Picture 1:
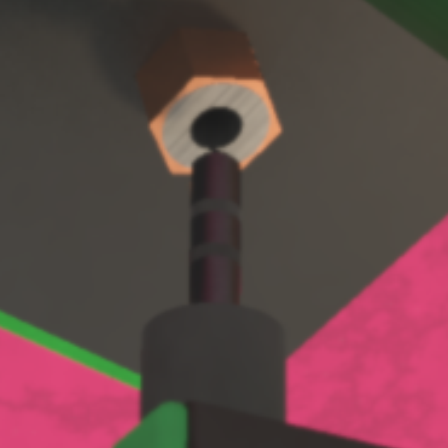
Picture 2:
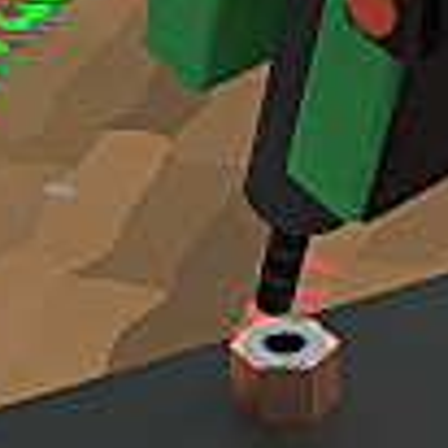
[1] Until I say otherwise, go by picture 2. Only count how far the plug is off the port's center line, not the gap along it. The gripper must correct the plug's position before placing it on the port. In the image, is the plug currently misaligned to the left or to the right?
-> To the left
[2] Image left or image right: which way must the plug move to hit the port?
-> Image right
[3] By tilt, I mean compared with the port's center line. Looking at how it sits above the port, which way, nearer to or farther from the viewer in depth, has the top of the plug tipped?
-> Toward the viewer
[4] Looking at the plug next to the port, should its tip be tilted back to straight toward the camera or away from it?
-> Its tip should be tilted back toward the camera.
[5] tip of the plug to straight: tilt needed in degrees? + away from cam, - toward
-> -17°
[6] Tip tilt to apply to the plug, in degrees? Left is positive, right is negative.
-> -11°
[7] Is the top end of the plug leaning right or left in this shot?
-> Right.
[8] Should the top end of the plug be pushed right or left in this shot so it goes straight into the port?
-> Left.
